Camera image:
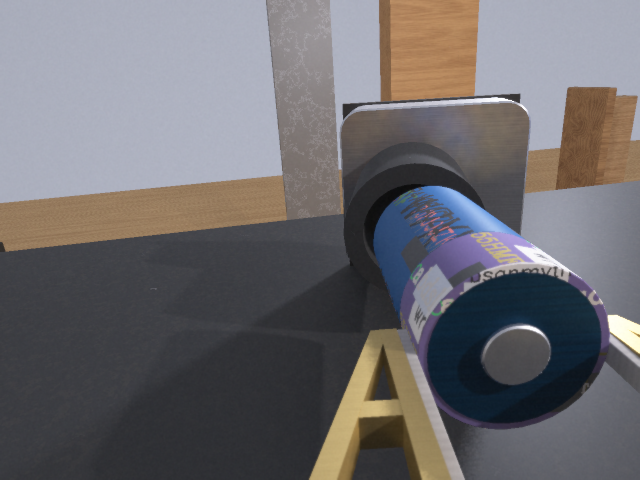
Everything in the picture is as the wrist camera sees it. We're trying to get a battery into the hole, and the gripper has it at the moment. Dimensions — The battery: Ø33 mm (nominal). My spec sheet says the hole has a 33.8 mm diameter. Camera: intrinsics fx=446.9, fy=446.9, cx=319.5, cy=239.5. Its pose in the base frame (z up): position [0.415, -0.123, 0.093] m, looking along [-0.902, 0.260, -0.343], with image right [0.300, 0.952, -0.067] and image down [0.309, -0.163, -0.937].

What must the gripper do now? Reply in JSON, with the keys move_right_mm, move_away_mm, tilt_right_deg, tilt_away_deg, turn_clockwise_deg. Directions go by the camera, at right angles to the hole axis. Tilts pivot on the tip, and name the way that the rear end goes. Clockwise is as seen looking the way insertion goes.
{"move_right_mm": -4.0, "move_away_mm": 2.3, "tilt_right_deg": -10, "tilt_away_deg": 0, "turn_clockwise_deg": 0}

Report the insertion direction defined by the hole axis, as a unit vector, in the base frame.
[-0.89, 0.45, 0.00]

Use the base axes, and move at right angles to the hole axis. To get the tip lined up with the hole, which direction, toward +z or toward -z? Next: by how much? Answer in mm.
2.8 mm -z

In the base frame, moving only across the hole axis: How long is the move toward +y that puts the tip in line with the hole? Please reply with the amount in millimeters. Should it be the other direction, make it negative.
-3.3

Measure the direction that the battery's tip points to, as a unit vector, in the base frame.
[-0.96, 0.29, -0.03]
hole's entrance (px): (414, 233)
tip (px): (428, 239)
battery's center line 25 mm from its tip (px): (452, 271)
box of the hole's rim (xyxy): [363, 184, 466, 279]
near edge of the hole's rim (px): (406, 184)
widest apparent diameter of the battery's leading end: 112 px
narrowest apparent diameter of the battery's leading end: 101 px
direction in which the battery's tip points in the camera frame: [-0.01, -0.32, 0.95]

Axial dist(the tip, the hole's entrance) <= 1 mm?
no
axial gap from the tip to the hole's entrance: 13.3 mm
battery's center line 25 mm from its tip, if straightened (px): (434, 274)
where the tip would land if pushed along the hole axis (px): (425, 225)
